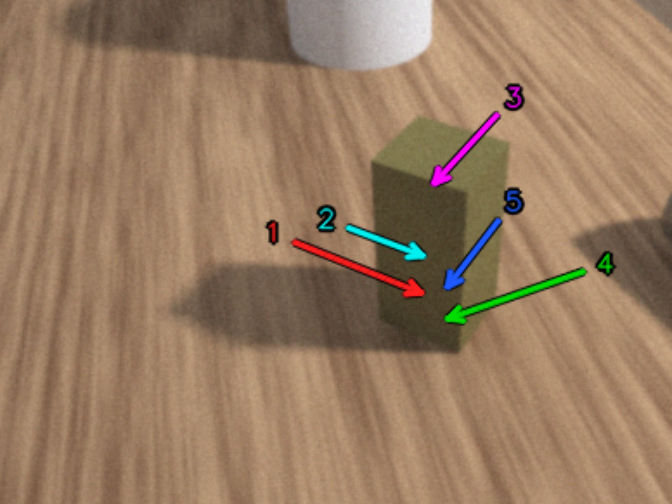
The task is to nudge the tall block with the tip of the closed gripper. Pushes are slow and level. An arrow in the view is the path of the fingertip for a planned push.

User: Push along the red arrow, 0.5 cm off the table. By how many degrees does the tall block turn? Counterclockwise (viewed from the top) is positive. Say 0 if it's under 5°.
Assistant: 0
